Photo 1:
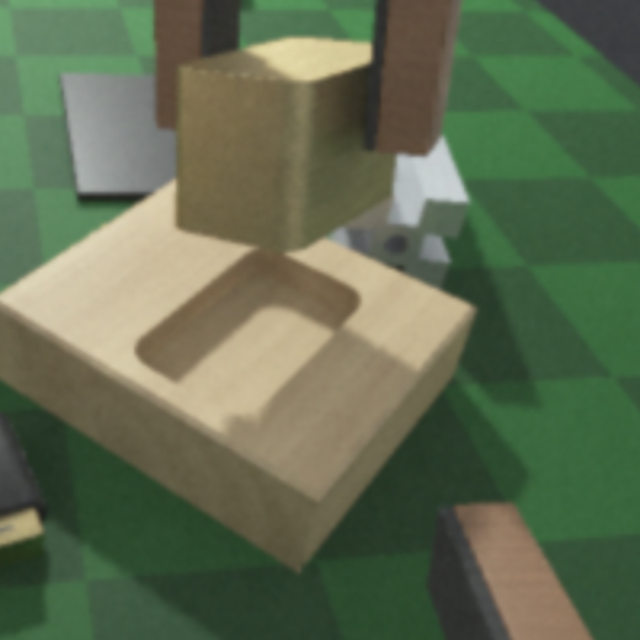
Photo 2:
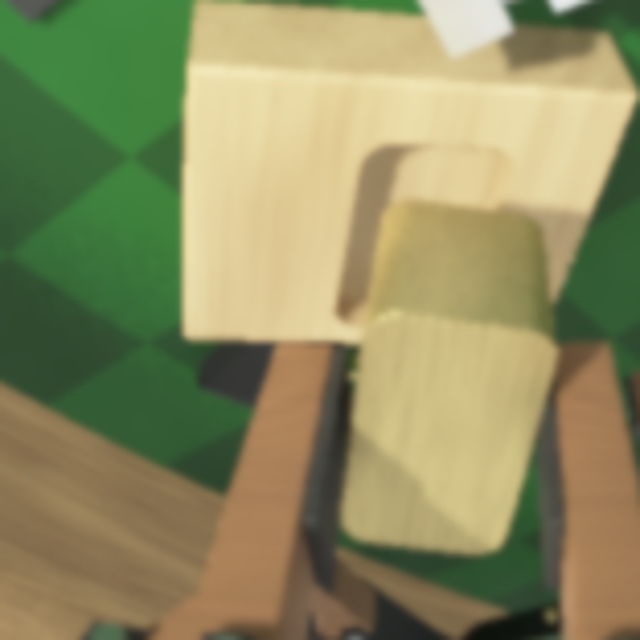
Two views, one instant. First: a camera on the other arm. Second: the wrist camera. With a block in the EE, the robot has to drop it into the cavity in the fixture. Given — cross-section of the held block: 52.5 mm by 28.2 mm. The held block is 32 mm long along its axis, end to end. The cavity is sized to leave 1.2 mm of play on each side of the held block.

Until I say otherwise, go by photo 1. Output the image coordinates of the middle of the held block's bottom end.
(289, 208)
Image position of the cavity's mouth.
(252, 322)
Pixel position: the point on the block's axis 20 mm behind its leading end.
(295, 114)
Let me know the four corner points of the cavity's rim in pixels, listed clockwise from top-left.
(121, 352), (259, 242), (371, 295), (244, 423)
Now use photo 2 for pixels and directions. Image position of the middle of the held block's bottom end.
(446, 325)
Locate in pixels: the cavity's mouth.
(419, 245)
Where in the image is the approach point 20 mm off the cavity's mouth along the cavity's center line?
(433, 320)
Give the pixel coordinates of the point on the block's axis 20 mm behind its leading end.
(442, 400)
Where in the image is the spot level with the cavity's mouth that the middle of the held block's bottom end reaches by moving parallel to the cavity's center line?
(425, 221)
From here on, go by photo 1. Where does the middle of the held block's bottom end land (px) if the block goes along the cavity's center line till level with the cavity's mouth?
(269, 308)
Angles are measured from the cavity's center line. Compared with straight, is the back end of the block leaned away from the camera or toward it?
Away from the camera
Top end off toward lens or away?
away
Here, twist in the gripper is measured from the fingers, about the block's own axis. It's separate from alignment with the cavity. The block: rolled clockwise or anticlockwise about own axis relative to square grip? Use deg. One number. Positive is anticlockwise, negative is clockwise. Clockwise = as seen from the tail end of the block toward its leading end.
-10
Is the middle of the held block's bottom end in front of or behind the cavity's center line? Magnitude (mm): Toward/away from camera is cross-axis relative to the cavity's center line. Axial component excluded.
6.2 mm behind
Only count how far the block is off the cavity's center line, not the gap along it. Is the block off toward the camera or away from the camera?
away from the camera
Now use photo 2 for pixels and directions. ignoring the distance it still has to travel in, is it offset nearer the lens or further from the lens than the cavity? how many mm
nearer the lens, 6.6 mm
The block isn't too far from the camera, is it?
No, it isn't.
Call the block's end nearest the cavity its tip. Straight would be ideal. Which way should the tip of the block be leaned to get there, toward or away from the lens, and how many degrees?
Toward the lens, 14°
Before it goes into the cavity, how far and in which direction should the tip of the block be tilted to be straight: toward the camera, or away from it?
14° toward the camera
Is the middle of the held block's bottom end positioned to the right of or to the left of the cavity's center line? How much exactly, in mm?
2.1 mm right
